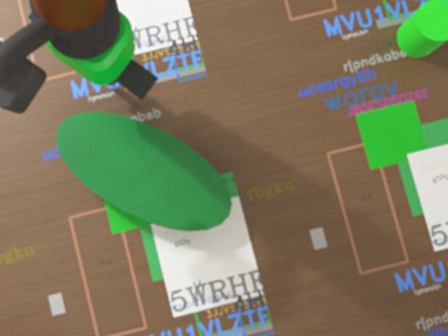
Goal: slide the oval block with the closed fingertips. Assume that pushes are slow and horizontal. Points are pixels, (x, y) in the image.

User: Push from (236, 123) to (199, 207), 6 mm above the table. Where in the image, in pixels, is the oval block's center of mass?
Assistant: (144, 172)

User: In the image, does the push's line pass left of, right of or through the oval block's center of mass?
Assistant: Right of it

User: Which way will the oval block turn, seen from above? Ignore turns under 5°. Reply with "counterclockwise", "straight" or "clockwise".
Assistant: clockwise
